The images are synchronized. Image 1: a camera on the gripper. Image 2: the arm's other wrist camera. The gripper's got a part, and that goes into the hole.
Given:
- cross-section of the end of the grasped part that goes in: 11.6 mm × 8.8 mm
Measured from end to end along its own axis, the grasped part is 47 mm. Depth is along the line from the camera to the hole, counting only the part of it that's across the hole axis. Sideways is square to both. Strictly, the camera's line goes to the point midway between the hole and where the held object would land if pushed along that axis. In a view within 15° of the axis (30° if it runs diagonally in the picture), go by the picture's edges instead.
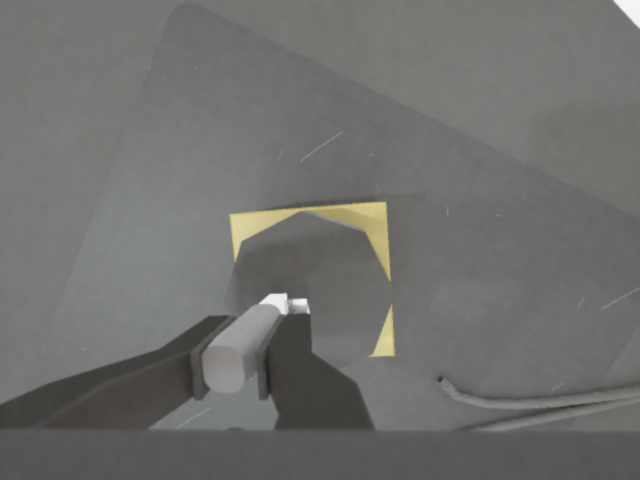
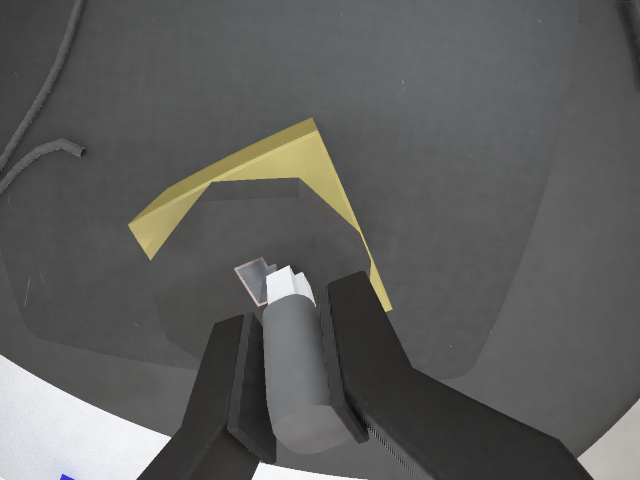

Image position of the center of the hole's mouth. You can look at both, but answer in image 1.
(298, 314)

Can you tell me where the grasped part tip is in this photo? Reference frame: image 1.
(280, 308)

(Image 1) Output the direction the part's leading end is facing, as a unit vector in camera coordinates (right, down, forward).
[0.19, -0.13, 0.97]

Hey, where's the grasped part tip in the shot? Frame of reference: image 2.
(287, 287)

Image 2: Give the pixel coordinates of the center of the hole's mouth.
(259, 282)

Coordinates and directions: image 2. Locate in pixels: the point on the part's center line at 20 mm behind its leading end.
(295, 333)

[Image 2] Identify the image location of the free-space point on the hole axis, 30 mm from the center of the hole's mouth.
(247, 362)

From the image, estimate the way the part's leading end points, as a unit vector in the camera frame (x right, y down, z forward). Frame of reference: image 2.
[-0.17, -0.37, 0.91]

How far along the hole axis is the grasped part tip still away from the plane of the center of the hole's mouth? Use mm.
1.8 mm

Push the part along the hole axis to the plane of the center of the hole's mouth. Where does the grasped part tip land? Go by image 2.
(287, 283)

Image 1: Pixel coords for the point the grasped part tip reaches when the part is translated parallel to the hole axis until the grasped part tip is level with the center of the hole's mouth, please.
(280, 306)

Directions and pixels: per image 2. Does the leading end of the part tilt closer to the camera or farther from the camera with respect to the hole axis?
Farther

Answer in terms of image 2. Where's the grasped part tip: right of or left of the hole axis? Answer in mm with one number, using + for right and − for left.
7.5

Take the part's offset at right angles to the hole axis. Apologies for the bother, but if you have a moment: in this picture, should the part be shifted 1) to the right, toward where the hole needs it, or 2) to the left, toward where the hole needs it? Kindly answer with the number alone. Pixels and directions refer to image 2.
2

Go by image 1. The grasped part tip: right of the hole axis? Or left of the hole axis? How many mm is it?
7.5 mm left
